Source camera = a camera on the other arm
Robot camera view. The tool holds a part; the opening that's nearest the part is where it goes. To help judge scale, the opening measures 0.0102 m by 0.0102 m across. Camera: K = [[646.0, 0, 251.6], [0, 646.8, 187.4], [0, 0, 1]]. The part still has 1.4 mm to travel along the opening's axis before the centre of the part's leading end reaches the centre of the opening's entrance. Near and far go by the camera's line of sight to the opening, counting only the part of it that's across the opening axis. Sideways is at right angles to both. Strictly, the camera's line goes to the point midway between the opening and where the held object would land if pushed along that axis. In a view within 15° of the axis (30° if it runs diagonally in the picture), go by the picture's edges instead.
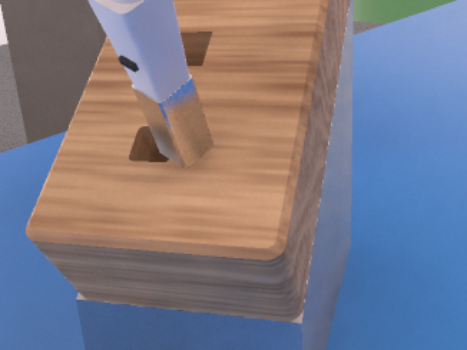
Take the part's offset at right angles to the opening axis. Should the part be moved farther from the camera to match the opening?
Yes
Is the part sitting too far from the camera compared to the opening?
No
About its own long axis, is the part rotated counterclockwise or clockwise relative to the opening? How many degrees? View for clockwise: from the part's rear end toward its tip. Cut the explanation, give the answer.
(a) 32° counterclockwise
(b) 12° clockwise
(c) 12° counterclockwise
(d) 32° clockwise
d
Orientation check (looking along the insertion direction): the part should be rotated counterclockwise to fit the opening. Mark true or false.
True
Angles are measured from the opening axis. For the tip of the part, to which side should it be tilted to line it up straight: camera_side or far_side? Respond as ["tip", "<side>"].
["tip", "far_side"]
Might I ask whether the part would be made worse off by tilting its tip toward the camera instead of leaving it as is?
Yes
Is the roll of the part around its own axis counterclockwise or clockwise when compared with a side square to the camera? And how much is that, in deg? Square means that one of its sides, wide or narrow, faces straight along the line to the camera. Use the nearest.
Counterclockwise, 28°
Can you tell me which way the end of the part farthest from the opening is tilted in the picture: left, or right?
Right
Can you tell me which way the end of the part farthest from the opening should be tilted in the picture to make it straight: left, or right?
Left
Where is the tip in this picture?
(186, 148)
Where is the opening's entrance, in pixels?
(153, 143)
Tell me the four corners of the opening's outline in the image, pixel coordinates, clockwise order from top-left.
(139, 125), (179, 127), (168, 162), (127, 160)
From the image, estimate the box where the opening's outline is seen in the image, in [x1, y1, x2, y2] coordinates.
[127, 125, 179, 162]
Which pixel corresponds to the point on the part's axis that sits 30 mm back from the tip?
(147, 43)
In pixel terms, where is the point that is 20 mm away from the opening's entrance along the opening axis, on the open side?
(124, 84)
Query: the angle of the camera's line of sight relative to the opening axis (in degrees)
43°
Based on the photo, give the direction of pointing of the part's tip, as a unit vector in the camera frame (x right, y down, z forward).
[0.17, 0.61, 0.78]
